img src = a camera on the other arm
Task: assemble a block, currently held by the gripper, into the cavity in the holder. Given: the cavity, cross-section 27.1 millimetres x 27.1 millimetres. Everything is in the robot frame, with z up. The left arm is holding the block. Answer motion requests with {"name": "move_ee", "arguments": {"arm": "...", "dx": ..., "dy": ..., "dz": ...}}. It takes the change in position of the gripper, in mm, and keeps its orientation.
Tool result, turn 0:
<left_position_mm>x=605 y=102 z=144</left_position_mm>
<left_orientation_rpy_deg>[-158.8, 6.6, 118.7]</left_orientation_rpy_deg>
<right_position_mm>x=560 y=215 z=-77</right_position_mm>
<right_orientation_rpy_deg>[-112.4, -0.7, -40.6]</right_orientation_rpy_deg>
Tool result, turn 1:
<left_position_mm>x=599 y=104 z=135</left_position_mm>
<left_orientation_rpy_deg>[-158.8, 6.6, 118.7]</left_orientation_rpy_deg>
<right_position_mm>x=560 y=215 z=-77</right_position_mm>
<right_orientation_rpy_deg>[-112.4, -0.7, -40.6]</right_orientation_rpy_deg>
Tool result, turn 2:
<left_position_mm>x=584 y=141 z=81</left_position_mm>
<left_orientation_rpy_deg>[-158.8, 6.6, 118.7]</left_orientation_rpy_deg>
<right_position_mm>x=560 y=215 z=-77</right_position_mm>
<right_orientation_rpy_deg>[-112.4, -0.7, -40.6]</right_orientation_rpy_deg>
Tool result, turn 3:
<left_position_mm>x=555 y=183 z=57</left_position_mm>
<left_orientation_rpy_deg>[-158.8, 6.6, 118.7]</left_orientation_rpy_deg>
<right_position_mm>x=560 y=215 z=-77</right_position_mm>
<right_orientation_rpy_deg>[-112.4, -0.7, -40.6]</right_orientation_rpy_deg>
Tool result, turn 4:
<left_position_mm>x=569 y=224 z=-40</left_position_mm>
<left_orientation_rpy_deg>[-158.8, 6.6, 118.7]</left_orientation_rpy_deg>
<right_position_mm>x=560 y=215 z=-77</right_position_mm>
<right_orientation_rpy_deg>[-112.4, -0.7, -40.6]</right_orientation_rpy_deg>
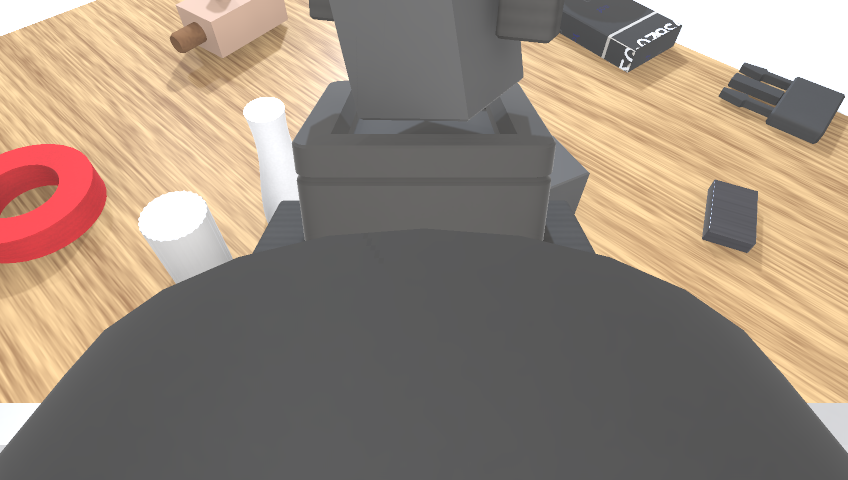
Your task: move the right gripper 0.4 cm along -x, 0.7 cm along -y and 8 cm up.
{"name": "move_ee", "arguments": {"arm": "right", "dx": -4, "dy": -7, "dz": 80}}
